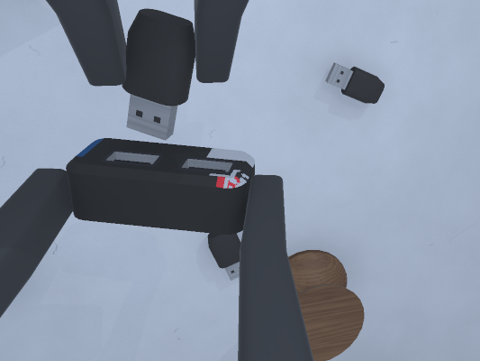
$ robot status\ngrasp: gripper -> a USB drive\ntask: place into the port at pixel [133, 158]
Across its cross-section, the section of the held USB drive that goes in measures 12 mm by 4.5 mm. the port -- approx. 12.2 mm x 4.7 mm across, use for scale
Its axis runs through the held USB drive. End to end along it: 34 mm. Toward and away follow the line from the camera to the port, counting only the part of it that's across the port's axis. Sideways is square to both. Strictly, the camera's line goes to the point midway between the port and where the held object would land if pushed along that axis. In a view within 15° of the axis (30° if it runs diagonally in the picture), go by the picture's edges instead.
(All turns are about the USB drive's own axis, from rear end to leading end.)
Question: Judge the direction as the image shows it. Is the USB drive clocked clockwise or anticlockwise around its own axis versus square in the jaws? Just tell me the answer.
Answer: Clockwise
